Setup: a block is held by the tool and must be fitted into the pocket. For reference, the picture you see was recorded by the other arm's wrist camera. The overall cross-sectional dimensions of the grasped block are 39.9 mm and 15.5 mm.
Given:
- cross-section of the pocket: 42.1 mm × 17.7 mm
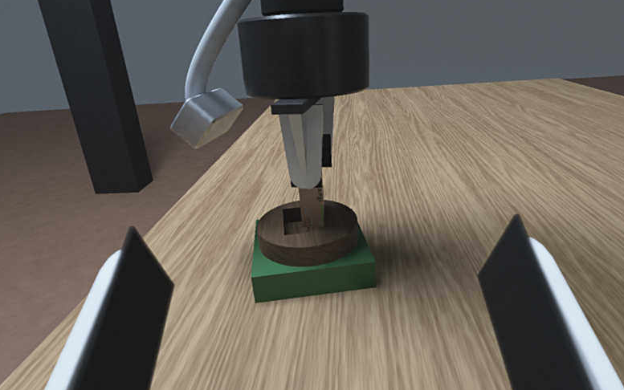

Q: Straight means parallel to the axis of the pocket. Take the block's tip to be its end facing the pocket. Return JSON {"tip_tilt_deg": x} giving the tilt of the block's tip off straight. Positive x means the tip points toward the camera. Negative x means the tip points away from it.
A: {"tip_tilt_deg": -8.6}
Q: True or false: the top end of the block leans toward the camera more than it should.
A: True
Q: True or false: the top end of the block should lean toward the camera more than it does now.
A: False
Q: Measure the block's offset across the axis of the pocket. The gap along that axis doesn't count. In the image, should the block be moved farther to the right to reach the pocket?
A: No
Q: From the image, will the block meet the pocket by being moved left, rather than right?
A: Yes
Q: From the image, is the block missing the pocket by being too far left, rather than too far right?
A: No
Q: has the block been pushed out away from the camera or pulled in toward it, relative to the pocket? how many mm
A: pushed out away from the camera, 5.5 mm
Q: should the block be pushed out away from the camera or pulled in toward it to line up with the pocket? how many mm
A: pulled in toward the camera, 5.5 mm
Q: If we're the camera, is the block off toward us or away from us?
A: away from us
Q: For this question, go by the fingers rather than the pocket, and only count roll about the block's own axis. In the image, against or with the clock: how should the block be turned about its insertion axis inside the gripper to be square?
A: with the clock
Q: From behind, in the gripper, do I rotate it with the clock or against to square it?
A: with
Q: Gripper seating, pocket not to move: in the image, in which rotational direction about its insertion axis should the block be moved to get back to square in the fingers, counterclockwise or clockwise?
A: Clockwise
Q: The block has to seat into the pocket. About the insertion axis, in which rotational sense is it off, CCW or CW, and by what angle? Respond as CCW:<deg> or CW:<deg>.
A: CW:7.1
